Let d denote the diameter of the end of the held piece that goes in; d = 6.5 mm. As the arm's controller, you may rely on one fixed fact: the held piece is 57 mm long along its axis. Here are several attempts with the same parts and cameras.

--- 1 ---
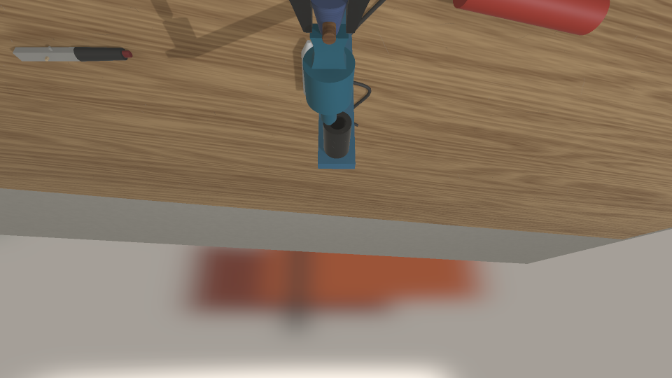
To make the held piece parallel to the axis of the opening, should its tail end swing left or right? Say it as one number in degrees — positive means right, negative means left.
0
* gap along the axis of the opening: 0.2 mm

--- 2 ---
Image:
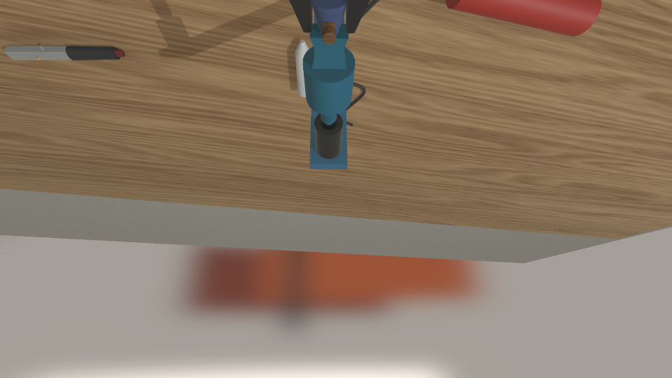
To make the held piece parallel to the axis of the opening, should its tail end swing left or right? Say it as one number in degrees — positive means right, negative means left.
0
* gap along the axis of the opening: 0.1 mm
